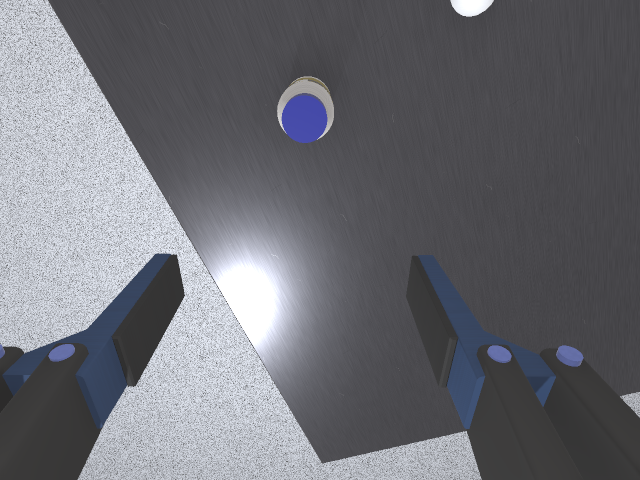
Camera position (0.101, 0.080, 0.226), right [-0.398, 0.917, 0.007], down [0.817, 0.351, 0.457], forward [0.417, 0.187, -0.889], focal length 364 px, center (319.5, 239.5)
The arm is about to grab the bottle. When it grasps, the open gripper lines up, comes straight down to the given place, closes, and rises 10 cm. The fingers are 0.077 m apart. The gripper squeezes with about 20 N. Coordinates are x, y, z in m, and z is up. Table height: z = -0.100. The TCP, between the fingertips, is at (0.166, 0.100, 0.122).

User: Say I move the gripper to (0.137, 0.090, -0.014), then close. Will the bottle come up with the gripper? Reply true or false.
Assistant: true

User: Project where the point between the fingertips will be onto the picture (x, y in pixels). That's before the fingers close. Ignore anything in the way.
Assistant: (309, 118)
